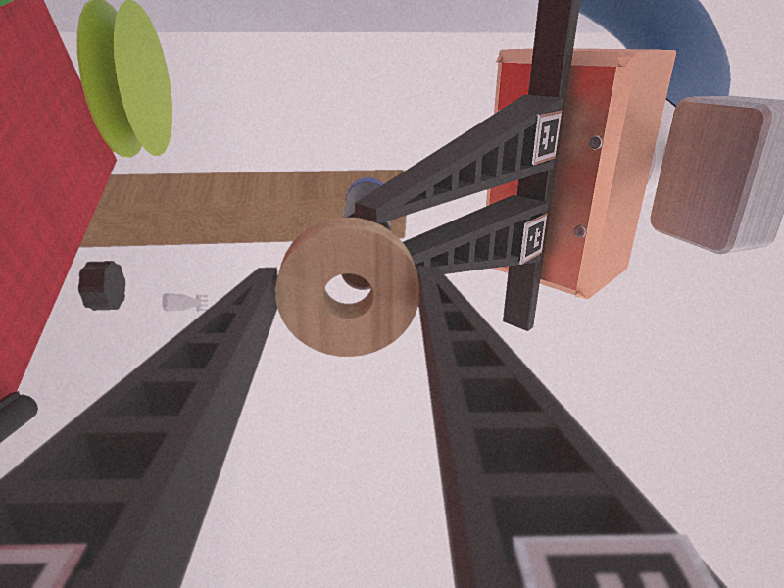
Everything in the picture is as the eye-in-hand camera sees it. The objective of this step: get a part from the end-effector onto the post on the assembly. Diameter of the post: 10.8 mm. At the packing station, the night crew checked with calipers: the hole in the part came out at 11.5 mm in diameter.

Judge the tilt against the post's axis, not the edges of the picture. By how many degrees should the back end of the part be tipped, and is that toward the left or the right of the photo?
4°, toward the left.
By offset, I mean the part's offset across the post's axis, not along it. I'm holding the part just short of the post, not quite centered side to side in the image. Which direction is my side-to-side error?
Leftward.
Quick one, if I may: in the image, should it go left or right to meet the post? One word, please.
right
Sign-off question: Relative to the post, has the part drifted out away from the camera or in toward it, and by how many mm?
Out away from the camera, 1.7 mm
